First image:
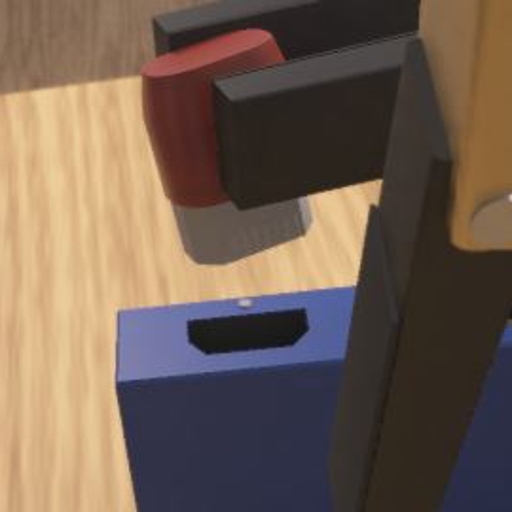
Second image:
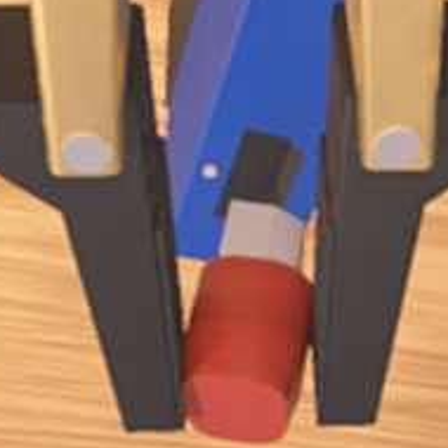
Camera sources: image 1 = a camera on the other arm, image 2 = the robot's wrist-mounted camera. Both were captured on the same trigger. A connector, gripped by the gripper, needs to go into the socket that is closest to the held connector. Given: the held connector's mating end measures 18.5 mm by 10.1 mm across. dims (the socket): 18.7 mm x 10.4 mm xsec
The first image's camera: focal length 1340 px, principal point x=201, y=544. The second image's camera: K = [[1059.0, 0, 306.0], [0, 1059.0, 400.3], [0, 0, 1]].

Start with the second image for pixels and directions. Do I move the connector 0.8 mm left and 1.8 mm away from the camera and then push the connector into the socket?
No. Tilt the connector's tail end 11° right and 5° toward the camera, pivoting on its leading end. Turn it 17° clockwise, as seen from its tail end. Then make that move, and guide it straight in.
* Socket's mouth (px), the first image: x=247, y=332
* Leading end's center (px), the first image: x=253, y=241
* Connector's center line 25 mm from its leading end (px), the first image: x=210, y=70
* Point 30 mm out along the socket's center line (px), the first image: x=230, y=149
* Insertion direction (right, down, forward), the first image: [0.10, 0.74, 0.66]
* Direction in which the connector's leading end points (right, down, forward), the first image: [0.25, 0.81, 0.52]
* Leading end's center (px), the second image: x=269, y=246
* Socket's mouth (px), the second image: x=260, y=181
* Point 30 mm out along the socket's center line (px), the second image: x=266, y=333
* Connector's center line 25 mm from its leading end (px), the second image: x=238, y=394
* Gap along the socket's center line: 15.4 mm
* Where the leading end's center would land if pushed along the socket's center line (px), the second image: x=265, y=171
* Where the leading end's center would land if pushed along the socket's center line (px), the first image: x=261, y=331
